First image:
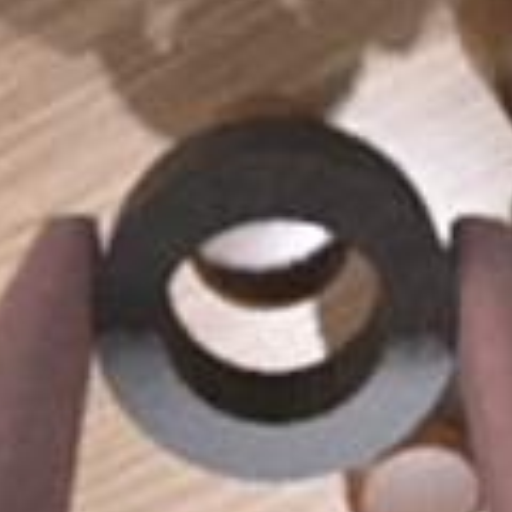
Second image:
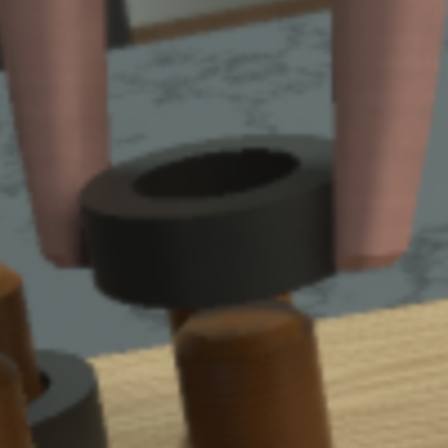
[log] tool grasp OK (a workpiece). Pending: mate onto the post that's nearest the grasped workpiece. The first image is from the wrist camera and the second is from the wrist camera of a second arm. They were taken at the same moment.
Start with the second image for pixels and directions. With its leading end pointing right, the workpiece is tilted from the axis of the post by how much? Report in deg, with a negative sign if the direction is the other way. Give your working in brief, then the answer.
Leading end at [229, 261]
10 mm back along its center line: [216, 179]
If it were straight, that would be at [216, 179]
The difference has a component of 0.1 px right
At about 8.74 px/mm, that's 0.1 / 8.74 = 0.0 mm
Its back end leans asin(0.0 / 10) = 0° that way
So: 0
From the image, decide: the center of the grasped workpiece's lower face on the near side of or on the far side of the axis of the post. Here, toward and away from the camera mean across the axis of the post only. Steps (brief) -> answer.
The second image: leading end at [229, 261], post at [240, 317]
The first image: leading end at [274, 277], post at [267, 244]
Let g be the gap along the axis, d the offset away from the second image's camera, and s the offset to the right in the second image
s ≈ -0.3 mm
In the second image it looks 6.5 mm out along the axis: 0.94 g + 0.33 d = 6.5
In the first image it looks 3.1 mm out along the axis: 0.39 g + 0.83 d + 0.4 s = 3.1
Solving: g = 6.6 mm, d = 0.8 mm
So: far side
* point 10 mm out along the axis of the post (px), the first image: [268, 287]
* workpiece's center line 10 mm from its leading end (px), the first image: [275, 325]
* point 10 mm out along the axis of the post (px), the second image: [227, 235]
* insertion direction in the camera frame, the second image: [0.16, 0.96, 0.22]
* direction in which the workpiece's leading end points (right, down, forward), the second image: [0.16, 0.96, 0.22]
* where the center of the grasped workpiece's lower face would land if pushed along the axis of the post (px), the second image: [238, 316]
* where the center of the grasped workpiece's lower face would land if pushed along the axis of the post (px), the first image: [273, 249]
